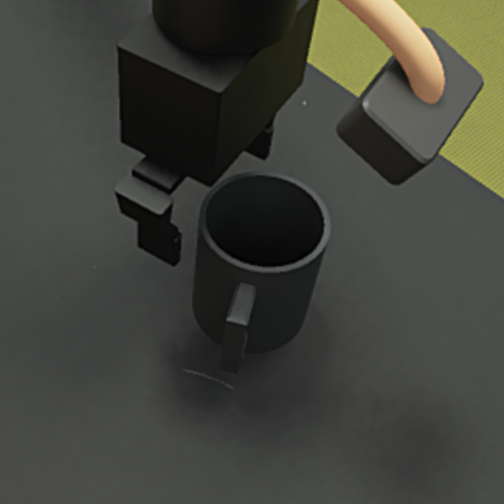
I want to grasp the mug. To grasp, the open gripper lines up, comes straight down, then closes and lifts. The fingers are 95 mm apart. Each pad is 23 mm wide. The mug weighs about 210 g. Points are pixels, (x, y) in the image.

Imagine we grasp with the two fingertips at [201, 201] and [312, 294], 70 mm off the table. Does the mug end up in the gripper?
Yes
